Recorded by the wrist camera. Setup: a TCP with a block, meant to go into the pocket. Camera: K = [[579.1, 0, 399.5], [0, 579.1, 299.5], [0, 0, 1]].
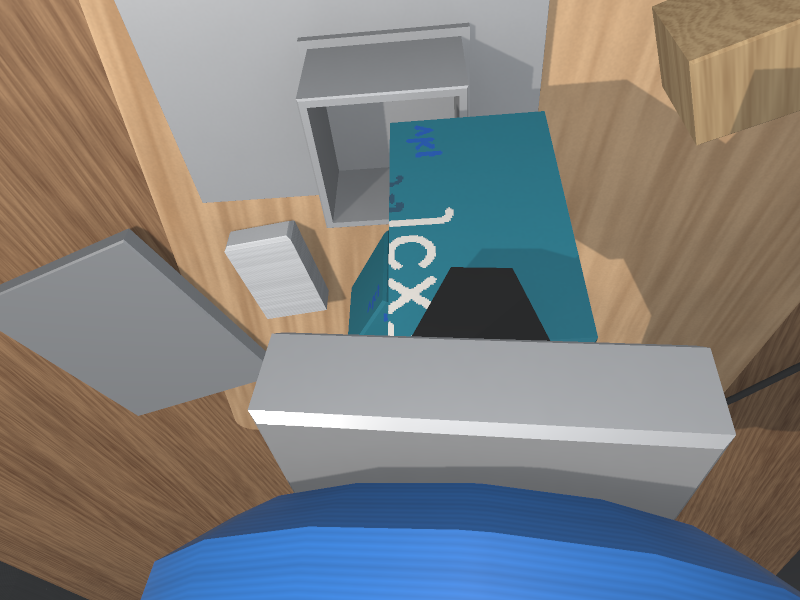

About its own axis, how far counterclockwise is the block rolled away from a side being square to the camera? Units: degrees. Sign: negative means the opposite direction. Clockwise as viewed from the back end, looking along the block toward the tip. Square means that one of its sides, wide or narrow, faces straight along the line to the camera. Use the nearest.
-5

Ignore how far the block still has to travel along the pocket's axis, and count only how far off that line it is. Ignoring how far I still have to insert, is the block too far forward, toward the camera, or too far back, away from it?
It's too far forward.

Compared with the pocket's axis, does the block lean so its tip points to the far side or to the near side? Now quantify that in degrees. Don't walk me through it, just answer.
near side, 6°

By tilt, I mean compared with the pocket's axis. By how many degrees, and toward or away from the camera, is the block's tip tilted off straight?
6 degrees, toward the camera.

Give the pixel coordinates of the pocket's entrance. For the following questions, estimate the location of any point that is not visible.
(389, 165)

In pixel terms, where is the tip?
(465, 171)

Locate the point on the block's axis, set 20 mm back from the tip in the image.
(472, 240)

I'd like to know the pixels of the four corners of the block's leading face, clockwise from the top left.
(394, 123), (538, 112), (526, 213), (406, 220)

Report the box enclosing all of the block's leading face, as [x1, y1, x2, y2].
[394, 112, 538, 220]

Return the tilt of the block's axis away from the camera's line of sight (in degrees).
43°

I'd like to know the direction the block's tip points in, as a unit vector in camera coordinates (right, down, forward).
[0.00, -0.82, 0.58]

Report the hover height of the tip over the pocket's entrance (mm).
5.9 mm

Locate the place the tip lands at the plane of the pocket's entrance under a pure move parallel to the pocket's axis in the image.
(464, 156)

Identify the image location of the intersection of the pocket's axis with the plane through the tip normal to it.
(389, 181)
